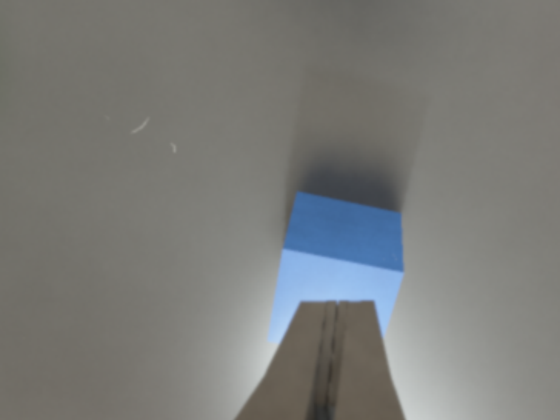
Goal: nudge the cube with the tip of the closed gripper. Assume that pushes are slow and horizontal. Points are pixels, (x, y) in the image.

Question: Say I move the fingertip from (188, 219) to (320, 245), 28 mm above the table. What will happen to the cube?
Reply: It slides, and turns clockwise by about 25° (seen from above).
